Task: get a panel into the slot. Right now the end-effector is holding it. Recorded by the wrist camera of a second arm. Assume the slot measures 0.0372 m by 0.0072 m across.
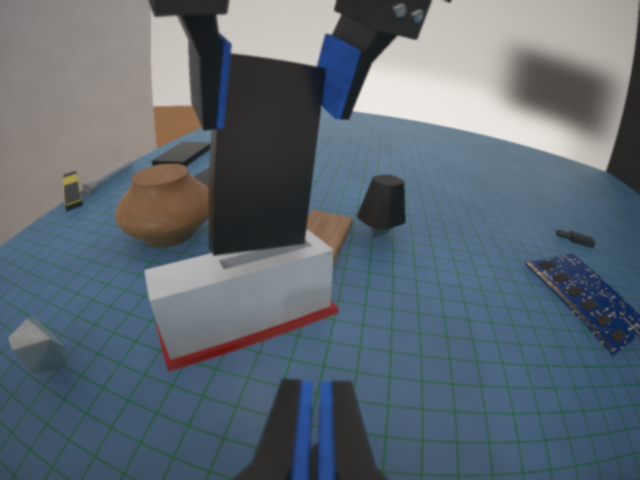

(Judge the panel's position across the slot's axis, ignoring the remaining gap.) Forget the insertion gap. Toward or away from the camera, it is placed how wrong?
Too much toward the camera

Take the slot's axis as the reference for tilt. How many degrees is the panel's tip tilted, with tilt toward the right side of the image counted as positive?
-6.5°

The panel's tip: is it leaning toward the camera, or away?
toward

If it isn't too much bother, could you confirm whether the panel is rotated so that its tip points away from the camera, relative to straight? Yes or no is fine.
No

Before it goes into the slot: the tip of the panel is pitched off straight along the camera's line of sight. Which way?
Toward the lens

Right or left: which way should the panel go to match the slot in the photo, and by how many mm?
Right, 3.1 mm
